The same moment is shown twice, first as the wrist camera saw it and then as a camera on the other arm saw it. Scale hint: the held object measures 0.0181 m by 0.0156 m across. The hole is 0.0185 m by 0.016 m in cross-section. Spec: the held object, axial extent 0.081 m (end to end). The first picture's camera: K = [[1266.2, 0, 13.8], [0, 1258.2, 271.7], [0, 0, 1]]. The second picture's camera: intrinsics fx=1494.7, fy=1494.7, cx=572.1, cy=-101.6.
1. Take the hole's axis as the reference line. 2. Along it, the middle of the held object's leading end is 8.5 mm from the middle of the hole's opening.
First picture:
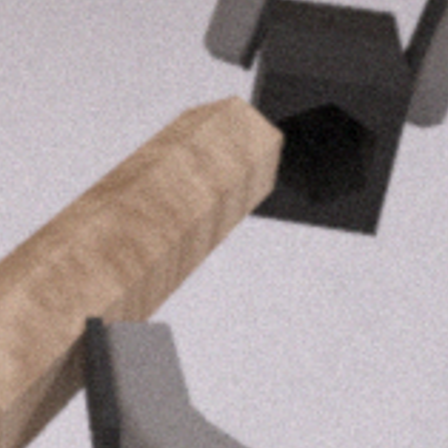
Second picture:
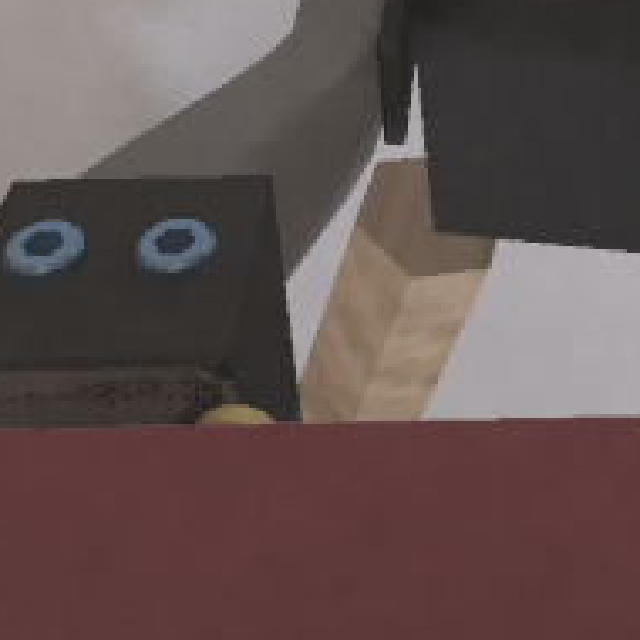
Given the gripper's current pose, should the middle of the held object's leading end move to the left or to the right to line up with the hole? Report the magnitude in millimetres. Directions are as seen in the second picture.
right, 15 mm
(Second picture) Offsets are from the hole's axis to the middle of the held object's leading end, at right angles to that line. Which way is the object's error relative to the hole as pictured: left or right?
Left
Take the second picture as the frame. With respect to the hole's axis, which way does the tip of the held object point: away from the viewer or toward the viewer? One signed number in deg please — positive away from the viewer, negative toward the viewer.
-8.3
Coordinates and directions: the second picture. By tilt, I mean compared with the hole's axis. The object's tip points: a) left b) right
b
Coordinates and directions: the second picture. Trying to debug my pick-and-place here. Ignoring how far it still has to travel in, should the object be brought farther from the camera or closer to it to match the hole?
Closer
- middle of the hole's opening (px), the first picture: (321, 155)
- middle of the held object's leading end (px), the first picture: (229, 148)
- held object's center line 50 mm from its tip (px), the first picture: (75, 291)
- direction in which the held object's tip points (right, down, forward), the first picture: [0.51, -0.43, 0.74]
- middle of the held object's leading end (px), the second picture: (432, 214)
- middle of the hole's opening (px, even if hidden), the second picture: (562, 156)
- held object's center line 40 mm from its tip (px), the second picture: (358, 397)
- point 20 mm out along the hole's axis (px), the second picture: (566, 282)
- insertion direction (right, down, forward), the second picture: [-0.02, -0.83, -0.56]
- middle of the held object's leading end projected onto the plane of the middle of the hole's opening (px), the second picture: (426, 158)
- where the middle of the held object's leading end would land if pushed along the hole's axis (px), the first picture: (232, 128)
